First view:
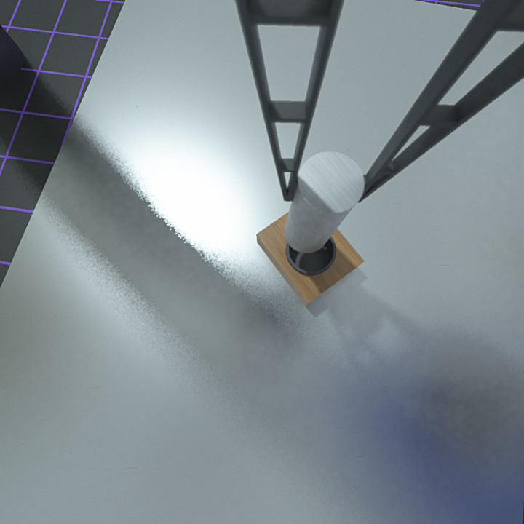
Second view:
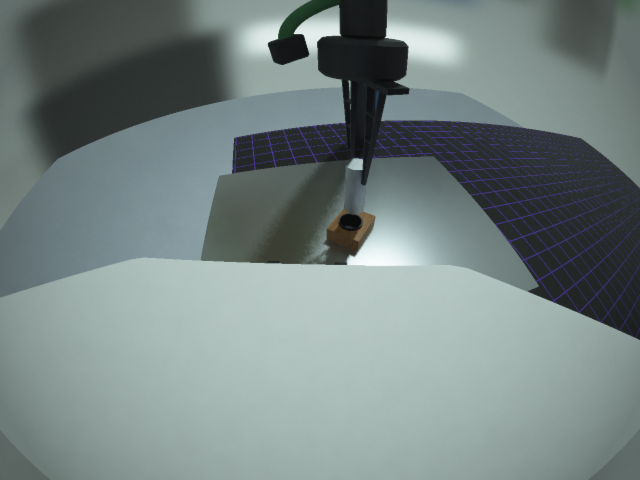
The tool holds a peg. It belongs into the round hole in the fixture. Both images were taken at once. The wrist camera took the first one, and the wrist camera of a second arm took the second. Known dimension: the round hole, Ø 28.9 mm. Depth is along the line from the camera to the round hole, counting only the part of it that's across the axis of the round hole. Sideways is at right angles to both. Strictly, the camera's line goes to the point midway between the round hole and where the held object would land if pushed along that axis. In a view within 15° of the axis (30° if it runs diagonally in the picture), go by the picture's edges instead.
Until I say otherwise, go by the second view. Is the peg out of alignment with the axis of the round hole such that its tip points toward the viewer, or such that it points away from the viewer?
away
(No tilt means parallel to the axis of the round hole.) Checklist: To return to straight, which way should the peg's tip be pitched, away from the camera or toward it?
The tip should be pitched 2° toward the camera.
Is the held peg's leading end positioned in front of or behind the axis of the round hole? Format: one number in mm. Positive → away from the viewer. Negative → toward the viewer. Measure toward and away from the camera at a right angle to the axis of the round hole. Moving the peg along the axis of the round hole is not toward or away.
8
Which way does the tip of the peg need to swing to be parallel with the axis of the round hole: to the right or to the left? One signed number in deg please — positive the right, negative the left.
-1
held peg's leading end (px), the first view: [306, 231]
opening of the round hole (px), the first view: [311, 249]
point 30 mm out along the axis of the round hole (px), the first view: [318, 234]
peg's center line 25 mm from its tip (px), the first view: [313, 217]
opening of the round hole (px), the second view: [350, 220]
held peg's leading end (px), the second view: [354, 207]
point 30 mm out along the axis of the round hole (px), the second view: [352, 202]
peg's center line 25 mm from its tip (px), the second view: [355, 192]
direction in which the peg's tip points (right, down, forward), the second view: [0.03, 0.67, 0.74]
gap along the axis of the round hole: 16 mm
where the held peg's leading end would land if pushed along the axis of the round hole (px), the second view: [353, 217]
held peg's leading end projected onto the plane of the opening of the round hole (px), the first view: [303, 240]
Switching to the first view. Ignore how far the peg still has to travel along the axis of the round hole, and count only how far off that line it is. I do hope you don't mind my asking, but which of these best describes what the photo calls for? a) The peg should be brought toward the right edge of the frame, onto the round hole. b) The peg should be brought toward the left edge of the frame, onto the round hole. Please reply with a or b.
a
